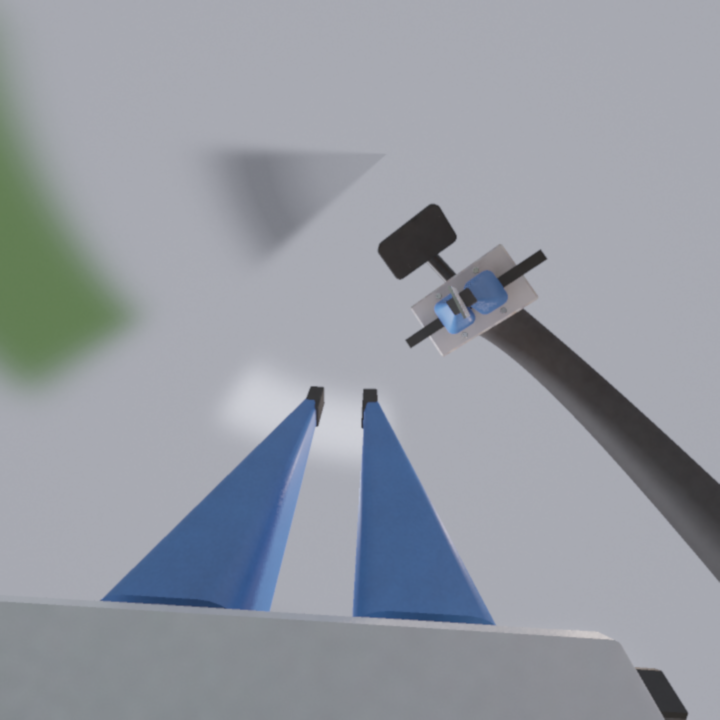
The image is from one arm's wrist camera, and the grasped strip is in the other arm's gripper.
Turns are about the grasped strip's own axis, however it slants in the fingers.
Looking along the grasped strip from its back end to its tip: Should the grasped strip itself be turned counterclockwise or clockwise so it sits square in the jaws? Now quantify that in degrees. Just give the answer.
clockwise, 7°
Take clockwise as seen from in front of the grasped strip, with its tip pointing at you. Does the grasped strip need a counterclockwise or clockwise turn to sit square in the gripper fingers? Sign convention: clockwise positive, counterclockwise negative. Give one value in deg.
-7
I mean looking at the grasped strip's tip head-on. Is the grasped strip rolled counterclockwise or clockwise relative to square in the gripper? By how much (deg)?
clockwise, 7°
